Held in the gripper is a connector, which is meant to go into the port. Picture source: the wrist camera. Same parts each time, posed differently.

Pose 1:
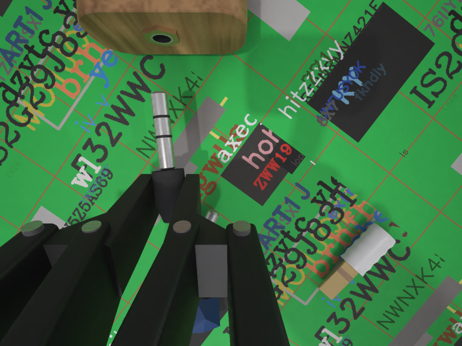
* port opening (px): [161, 38]
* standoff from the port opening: 20.4 mm

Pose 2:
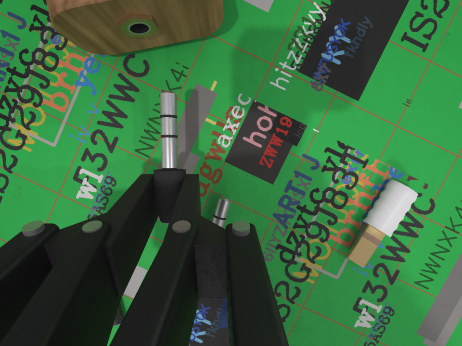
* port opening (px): [139, 28]
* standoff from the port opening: 24.7 mm

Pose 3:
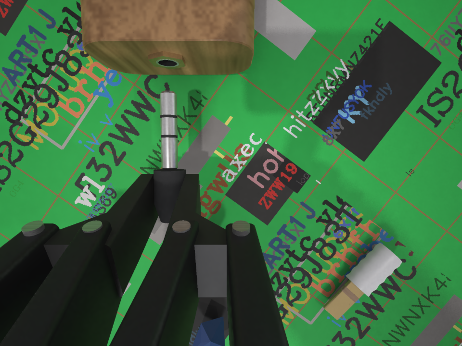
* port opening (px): [167, 63]
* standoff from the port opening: 10.6 mm

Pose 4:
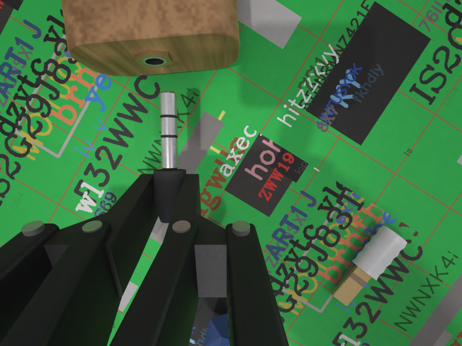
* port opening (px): [154, 61]
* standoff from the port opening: 11.5 mm

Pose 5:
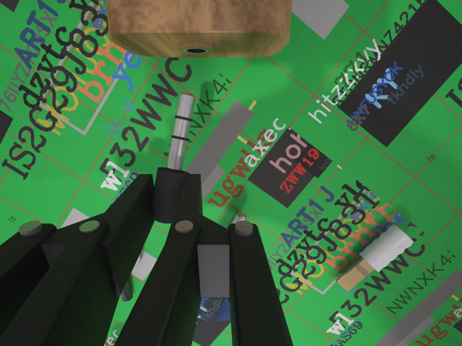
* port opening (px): [196, 50]
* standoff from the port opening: 14.7 mm

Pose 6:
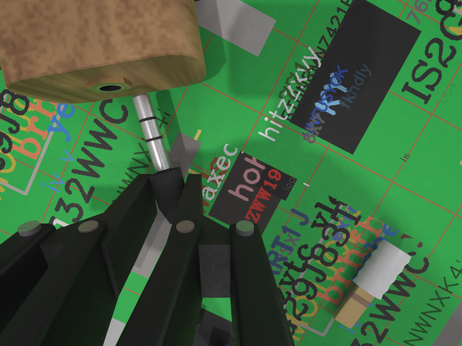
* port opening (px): [110, 88]
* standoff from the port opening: 1.4 mm

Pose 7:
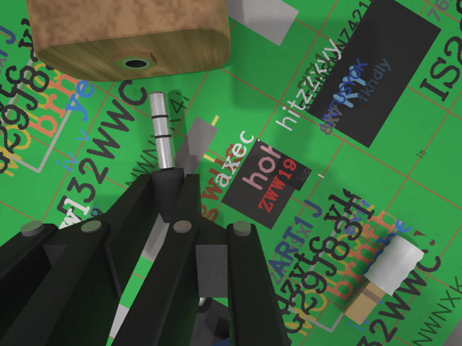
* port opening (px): [136, 63]
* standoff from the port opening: 7.3 mm

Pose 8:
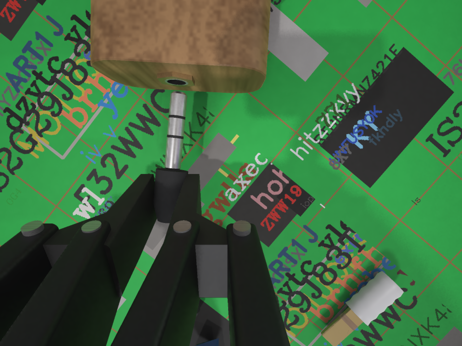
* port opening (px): [176, 82]
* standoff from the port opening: 2.9 mm
